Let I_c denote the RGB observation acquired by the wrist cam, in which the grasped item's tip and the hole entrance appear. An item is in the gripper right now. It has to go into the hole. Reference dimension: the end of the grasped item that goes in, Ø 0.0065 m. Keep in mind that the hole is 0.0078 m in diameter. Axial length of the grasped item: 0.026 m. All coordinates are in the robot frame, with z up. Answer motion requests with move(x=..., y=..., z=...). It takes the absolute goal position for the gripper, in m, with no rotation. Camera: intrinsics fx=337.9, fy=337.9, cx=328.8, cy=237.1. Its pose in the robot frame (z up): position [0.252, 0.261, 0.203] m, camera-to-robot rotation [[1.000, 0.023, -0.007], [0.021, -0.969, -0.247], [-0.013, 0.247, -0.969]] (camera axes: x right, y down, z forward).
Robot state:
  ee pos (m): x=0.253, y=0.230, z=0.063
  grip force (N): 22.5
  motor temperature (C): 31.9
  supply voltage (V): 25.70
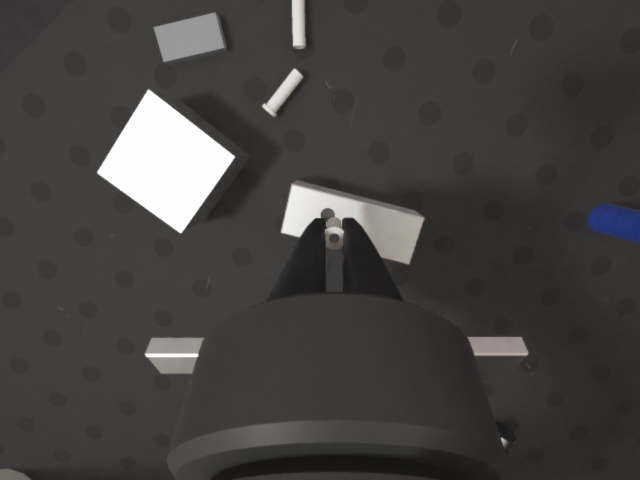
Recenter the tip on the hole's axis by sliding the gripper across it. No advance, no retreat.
move(x=0.250, y=0.229, z=0.063)

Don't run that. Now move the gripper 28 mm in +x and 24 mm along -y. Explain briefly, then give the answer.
Now at x=0.253, y=0.230, z=0.063
Move by x=0.028, y=-0.024, z=0.000
x: 0.253 + 0.028 = 0.281
y: 0.230 - 0.024 = 0.206
z: 0.063 + 0.000 = 0.063
Answer: move(x=0.281, y=0.206, z=0.063)
